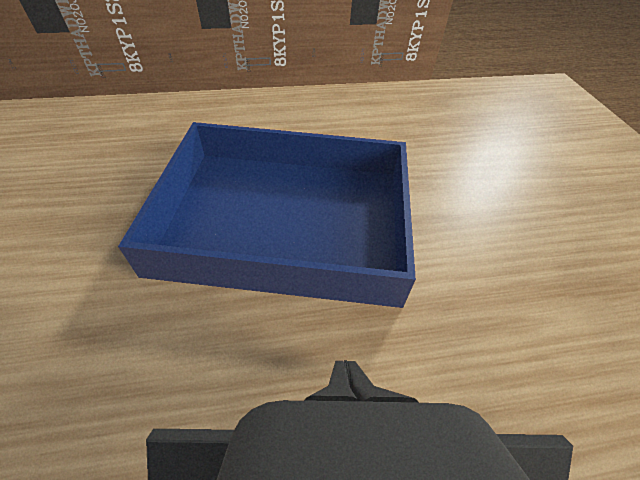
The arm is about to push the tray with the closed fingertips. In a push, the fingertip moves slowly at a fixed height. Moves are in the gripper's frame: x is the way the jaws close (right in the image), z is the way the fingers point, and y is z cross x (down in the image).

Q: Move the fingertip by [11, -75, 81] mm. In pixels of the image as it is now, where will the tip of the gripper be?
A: [355, 205]

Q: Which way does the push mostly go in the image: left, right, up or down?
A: up

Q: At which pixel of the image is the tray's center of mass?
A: [285, 209]

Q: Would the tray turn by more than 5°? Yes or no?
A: Yes

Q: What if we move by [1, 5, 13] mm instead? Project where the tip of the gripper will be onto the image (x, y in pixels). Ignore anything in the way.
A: [343, 368]
